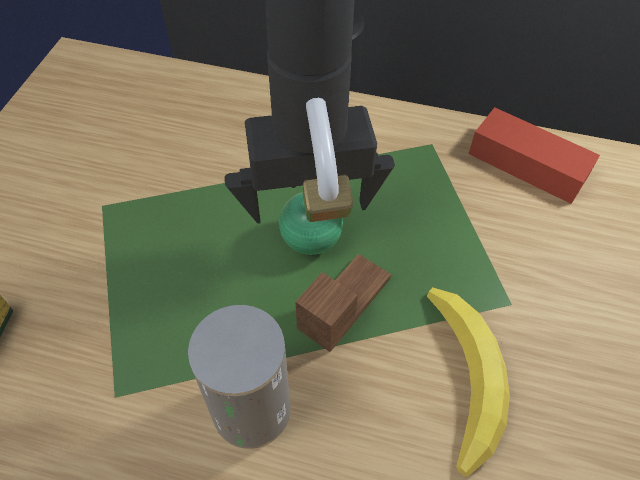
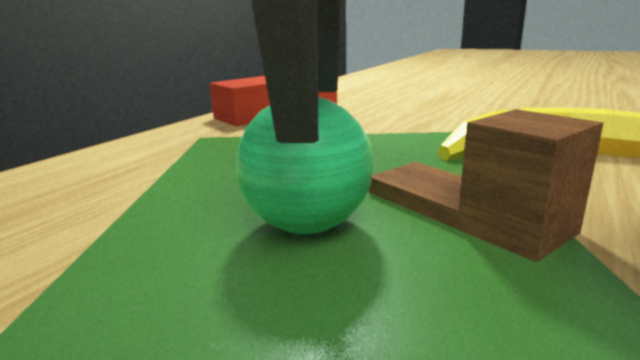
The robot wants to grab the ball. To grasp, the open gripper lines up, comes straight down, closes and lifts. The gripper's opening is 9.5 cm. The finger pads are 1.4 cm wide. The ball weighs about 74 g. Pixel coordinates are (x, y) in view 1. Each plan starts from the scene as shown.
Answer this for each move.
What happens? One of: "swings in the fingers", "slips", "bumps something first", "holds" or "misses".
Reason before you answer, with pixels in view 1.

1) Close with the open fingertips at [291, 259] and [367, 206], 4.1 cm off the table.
Way in: clear.
The fingers overlap it by 1.4 cm from their tips.
They meet a corner or a slope.
That's too steep for friction to hold.
Answer: slips

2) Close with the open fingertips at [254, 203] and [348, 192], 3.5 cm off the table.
Way in: clear.
The fingers overlap it by 1.7 cm from their tips.
They meet a corner or a slope.
That's too steep for friction to hold.
Answer: slips

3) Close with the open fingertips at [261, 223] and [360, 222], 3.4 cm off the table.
Way in: clear.
The fingers overlap it by 2.8 cm from their tips.
Width at the pads: 6.1 cm
Once gripped, the pads press on it about 10° from head-on.
Weight: about 74 g
Center of mass: [310, 222], 0.2 cm horizontally from the middle of where it's gripped
The pads can hold that.
Answer: holds

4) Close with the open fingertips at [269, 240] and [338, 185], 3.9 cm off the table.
Way in: clear.
The fingers overlap it by 2.3 cm from their tips.
Width at the pads: 5.8 cm
Once gripped, the pads press on it about 15° from head-on.
Weight: about 74 g
Center of mass: [310, 222], 0.9 cm horizontally from the middle of where it's gripped
The pads can hold that.
Answer: holds

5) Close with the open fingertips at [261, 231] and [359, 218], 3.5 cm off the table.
Way in: clear.
The fingers overlap it by 2.7 cm from their tips.
Width at the pads: 6.0 cm
Once gripped, the pads press on it about 10° from head-on.
Weight: about 74 g
Center of mass: [310, 222], 0.5 cm horizontally from the middle of where it's gripped
The pads can hold that.
Answer: holds
